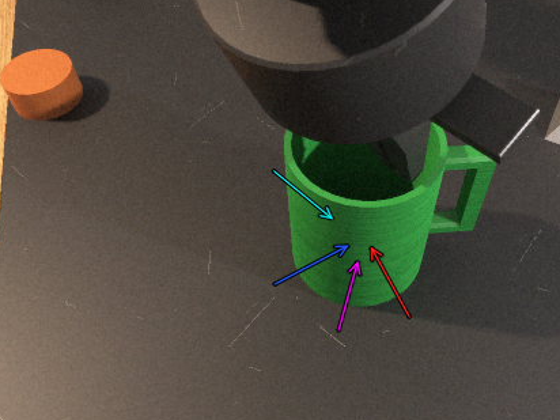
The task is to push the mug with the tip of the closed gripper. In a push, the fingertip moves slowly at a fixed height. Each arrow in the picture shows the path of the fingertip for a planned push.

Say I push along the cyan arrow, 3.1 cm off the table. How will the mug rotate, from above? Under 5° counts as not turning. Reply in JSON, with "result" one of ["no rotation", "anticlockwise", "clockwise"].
{"result": "anticlockwise"}
